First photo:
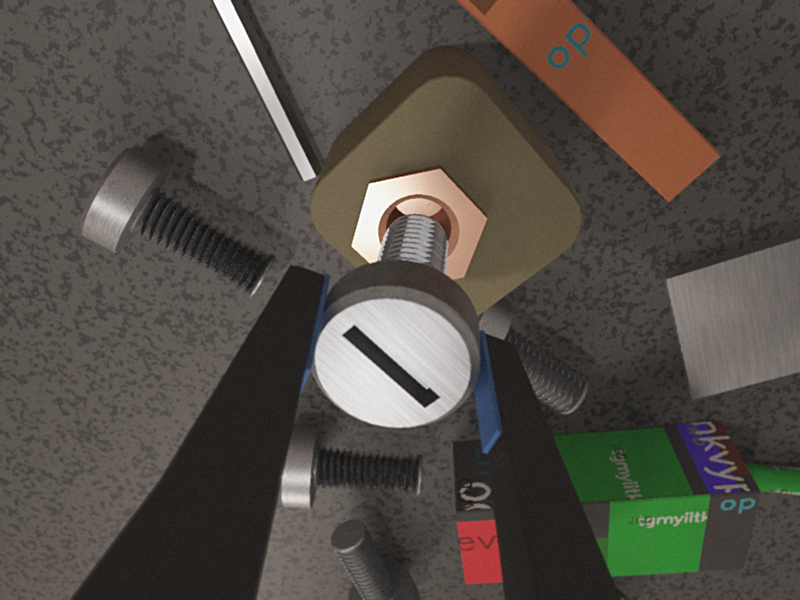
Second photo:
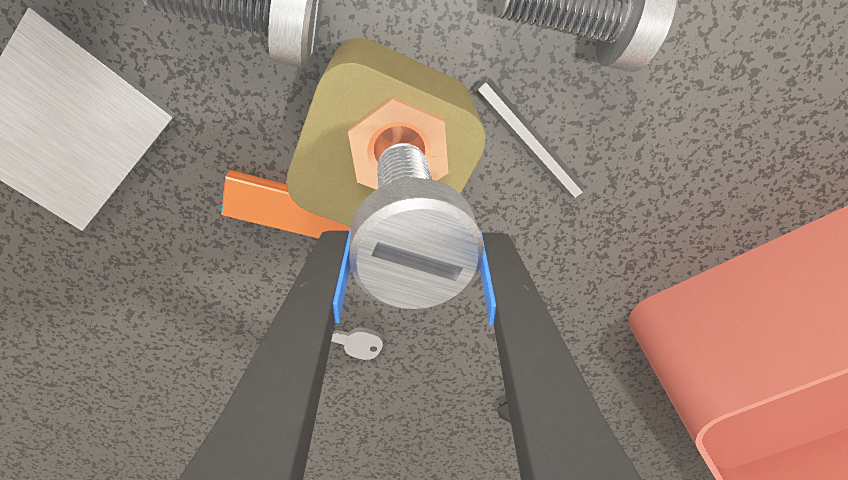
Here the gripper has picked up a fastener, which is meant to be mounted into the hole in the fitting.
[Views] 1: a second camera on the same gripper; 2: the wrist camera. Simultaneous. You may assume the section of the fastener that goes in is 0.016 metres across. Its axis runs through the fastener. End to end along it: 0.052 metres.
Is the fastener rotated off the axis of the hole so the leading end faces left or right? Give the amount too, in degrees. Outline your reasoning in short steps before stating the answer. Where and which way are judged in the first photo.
Leading end at (416, 242)
50 mm back along its center line: (393, 361)
If it were straight, that would be at (411, 367)
The difference has a component of 18.8 px left
At about 5.66 px/mm, that's 18.8 / 5.66 = 3.3 mm
Its rear end leans asin(3.3 / 50) = 4° that way, so its leading end points right
Answer: right, 4°
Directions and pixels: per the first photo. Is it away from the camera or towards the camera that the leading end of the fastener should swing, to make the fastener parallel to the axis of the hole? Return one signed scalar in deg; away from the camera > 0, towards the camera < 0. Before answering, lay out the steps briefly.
If it were straight, the fastener would be seen about 26° from end-on
It's seen about 25° from end-on
Its rear end leans 26 - 25 = 1° towards the camera, so its leading end points away from the camera
Answer: -1
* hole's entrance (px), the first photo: (418, 232)
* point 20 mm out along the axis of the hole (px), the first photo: (417, 270)
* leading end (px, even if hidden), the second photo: (402, 165)
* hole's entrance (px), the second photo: (399, 153)
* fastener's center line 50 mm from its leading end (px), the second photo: (417, 258)
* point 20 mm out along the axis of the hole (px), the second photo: (399, 180)
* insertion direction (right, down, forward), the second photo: [-0.03, -0.53, 0.85]
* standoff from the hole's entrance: 8.0 mm
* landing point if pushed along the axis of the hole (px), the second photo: (402, 155)
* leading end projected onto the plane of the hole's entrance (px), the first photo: (416, 228)
